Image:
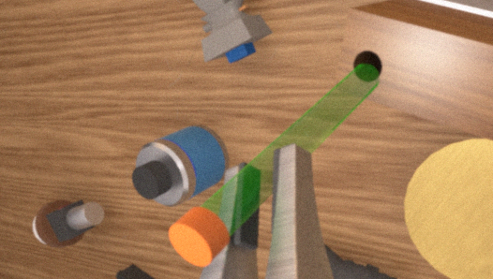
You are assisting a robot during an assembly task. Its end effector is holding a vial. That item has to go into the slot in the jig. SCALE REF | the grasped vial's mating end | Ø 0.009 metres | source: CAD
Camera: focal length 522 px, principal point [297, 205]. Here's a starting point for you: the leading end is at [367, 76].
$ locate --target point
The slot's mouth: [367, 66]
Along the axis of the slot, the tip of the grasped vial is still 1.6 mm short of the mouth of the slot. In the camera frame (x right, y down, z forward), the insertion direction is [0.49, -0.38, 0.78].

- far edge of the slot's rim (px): [354, 72]
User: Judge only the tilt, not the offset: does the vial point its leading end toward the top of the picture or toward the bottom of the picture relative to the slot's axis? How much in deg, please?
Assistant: up, 9.7°
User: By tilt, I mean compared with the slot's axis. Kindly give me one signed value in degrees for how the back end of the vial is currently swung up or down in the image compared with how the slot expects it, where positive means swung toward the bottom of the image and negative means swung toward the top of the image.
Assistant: +9.7°
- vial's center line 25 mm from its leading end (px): [332, 109]
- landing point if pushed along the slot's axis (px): [369, 75]
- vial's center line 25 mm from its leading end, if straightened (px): [333, 93]
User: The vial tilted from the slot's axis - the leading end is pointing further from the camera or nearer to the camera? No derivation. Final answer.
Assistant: nearer
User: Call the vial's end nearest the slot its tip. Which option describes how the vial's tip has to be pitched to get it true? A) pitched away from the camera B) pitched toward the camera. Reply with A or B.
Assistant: A
